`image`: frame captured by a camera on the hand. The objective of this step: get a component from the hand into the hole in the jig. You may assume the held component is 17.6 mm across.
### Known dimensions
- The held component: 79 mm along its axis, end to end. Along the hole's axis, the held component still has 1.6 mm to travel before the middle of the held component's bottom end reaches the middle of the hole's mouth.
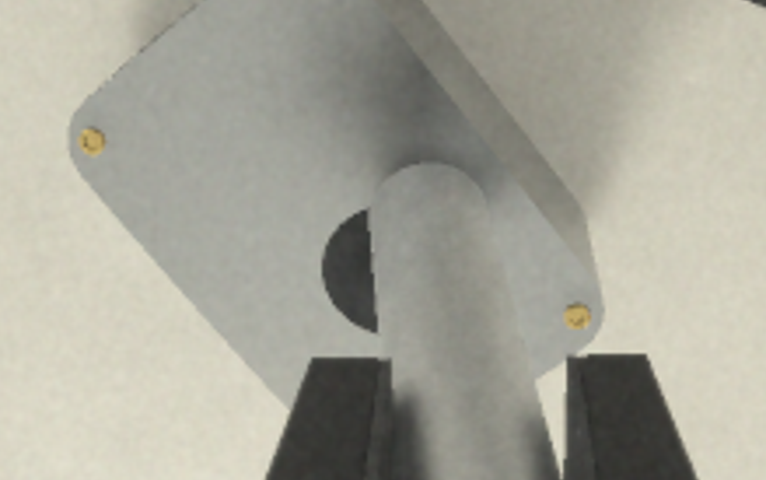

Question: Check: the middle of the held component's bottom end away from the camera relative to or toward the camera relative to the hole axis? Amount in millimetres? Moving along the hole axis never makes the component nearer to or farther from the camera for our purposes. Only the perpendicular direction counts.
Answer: toward, 10.4 mm
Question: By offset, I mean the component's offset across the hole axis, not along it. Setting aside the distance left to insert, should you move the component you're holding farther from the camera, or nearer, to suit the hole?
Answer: Farther
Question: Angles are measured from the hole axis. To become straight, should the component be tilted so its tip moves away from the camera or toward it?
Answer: It should be tilted so its tip moves away from the camera.
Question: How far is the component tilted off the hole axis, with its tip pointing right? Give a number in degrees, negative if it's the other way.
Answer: -8
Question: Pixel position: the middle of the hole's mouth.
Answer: [393, 271]
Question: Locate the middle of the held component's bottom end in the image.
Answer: [428, 216]
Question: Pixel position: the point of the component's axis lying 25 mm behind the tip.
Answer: [444, 307]
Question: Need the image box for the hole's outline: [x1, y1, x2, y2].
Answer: [321, 204, 465, 336]
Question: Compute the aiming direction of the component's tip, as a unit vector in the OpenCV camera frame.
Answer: [-0.13, -0.43, 0.89]
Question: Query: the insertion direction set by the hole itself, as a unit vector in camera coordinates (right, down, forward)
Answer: [-0.01, -0.32, 0.95]
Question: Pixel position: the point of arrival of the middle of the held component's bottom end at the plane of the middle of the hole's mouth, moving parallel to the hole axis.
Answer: [428, 212]
